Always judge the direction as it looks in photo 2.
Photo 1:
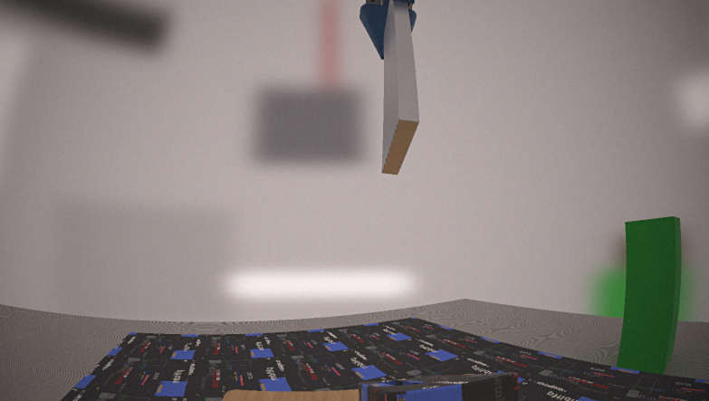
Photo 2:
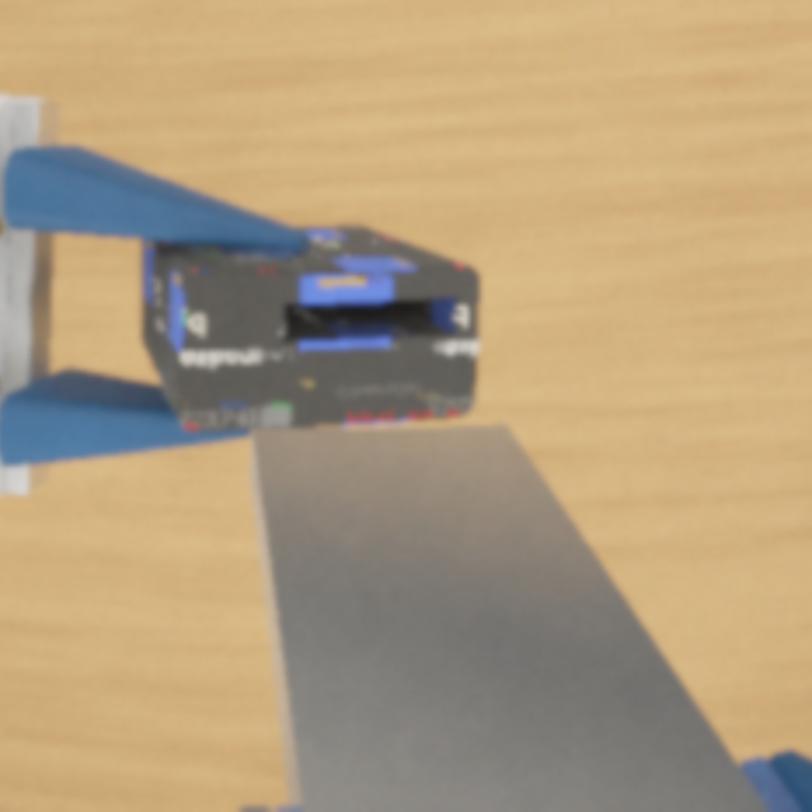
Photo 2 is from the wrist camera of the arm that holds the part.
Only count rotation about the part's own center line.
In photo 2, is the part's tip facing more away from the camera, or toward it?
away
